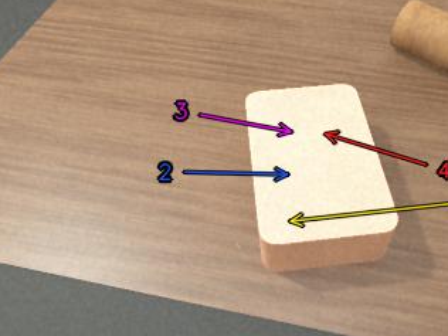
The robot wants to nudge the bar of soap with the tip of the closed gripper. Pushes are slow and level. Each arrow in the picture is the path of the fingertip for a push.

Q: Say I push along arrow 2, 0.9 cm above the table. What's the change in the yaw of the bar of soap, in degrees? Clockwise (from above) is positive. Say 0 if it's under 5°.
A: 0
